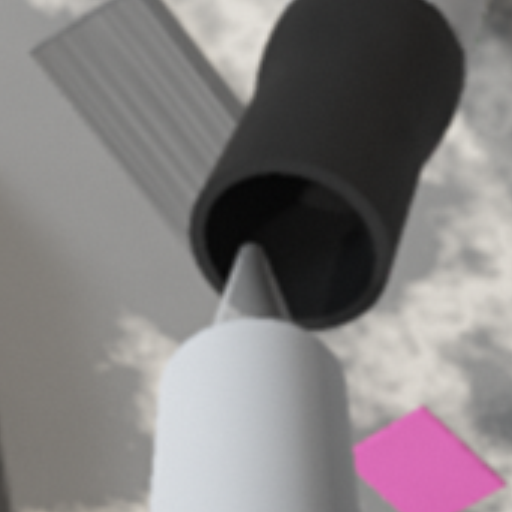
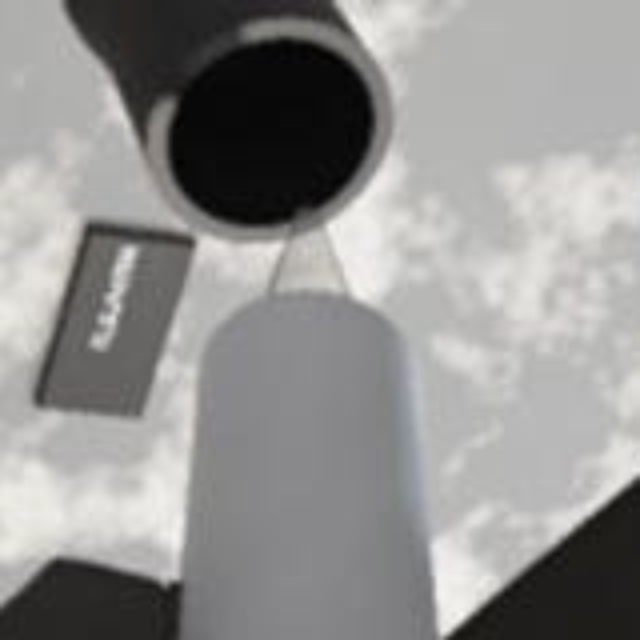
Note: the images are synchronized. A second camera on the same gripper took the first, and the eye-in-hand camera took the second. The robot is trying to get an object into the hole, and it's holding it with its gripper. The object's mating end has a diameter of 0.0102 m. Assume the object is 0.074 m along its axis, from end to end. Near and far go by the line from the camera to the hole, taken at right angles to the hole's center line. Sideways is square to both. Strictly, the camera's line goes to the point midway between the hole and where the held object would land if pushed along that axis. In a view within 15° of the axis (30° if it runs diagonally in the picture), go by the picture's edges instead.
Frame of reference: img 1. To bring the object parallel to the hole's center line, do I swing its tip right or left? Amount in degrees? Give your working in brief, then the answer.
Tip at x=251, y=253
30 mm back along its center line: x=255, y=471
If it were straight, that would be at x=148, y=477
The difference has a component of 94.7 px right
At about 13.14 px/mm, that's 94.7 / 13.14 = 7.2 mm
Its rear end leans asin(7.2 / 30) = 14° that way, so its tip points left
So: Right, 14°
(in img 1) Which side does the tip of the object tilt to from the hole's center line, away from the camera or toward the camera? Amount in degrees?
Away, 8°
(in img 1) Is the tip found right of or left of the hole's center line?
Left
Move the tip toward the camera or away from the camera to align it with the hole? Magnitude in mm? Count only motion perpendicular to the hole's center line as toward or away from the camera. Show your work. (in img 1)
Img 1: tip at x=251, y=253, hole at x=288, y=247
Img 2: tip at x=308, y=219, hole at x=271, y=134
Let g be the gap along the axis, d the offset away from img 1's camera, and s the offset to the right in img 1
s ≈ -3.1 mm
In img 1 it looks 1.8 mm out along the axis: 0.62 g + 0.79 d + 0.01 s = 1.8
In img 2 it looks 7.3 mm out along the axis: 0.54 g - 0.5 d - 0.68 s = 7.3
Solving: g = 6.8 mm, d = -3.0 mm
So: Away, 3.0 mm
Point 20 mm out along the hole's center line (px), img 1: x=233, y=377
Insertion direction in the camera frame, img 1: [0.23, -0.47, 0.85]
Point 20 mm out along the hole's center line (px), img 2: x=342, y=266
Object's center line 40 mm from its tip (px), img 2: x=306, y=574
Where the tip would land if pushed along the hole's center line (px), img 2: x=286, y=176
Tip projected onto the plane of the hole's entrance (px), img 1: x=269, y=213
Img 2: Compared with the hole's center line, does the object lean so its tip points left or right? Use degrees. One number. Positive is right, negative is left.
+15
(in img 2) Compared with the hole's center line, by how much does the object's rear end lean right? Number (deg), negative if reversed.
-15
